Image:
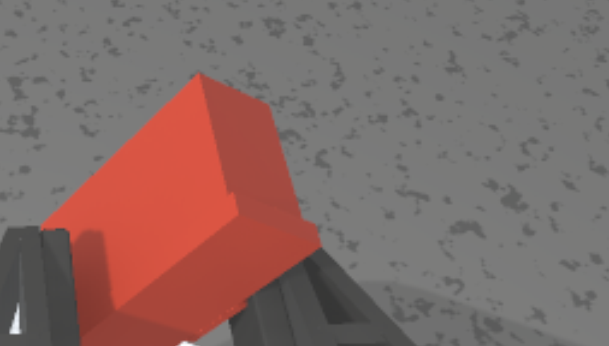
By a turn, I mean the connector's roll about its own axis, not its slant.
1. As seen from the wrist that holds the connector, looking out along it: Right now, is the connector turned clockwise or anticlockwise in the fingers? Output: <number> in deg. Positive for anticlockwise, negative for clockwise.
-31
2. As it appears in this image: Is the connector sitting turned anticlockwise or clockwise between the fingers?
clockwise
